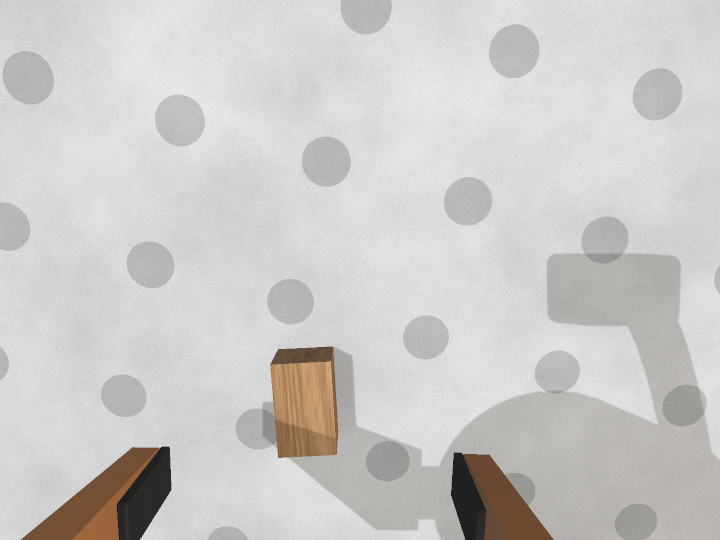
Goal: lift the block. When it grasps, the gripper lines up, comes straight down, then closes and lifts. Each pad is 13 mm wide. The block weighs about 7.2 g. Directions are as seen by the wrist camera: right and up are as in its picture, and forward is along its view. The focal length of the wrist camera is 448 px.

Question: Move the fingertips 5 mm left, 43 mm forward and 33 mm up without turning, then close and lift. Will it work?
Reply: No

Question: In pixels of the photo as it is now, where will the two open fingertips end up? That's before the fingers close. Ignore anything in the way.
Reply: (208, 326) and (415, 331)

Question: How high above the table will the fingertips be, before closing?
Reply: 4 mm

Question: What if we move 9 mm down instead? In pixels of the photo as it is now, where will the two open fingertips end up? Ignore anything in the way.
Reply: (171, 499) and (451, 505)

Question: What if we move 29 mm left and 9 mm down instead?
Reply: (65, 501) and (346, 507)
